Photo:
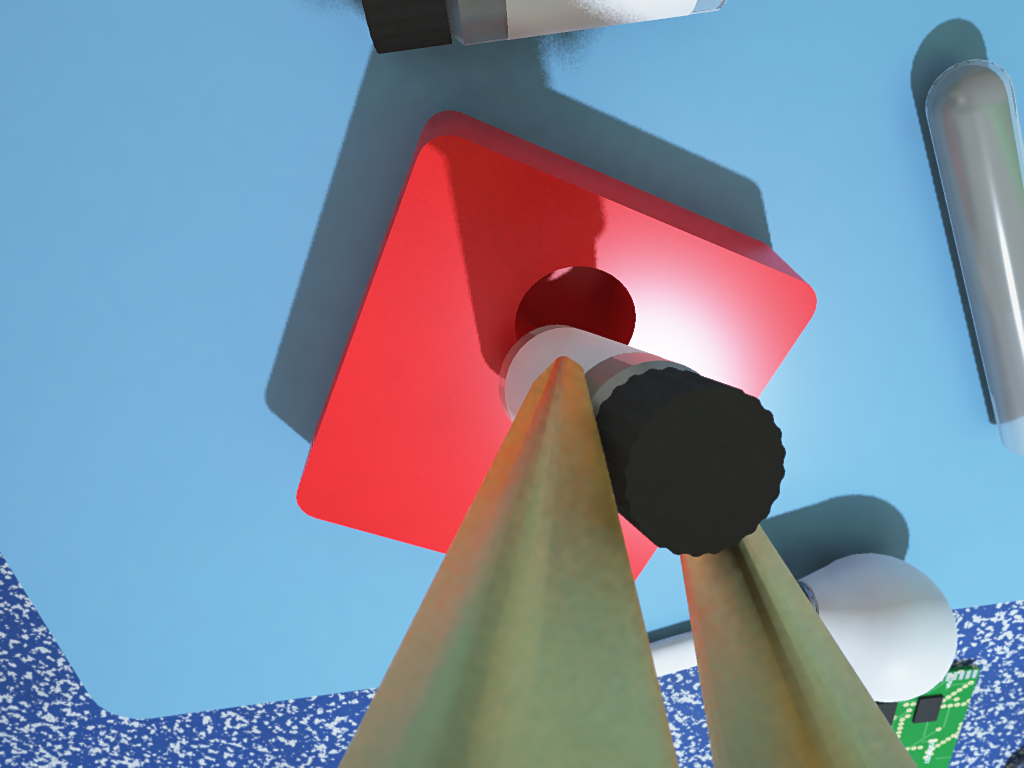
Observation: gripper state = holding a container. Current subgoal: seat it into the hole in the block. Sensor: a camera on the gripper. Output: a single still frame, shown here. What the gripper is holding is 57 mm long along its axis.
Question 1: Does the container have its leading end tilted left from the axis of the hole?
Yes
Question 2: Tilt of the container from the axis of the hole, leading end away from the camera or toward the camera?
Away
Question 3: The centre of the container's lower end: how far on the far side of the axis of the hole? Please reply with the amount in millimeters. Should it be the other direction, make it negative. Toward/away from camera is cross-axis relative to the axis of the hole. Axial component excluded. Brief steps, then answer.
Leading end at (551, 380), hole at (575, 323)
Gap along the axis ≈ 4.2 mm
Pushed straight in, it lands at (549, 369)
Its miss has a component of 37.7 px away from the camera
Scale that way ≈ 4.73 px/mm
Offset = 37.7 / 4.73 = 8.0 mm
Final answer: +8.0
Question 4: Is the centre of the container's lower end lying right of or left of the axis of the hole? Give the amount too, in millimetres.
Left, 6.9 mm
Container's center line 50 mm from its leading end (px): (677, 455)
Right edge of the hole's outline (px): (635, 307)
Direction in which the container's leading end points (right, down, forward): [-0.26, -0.18, 0.95]
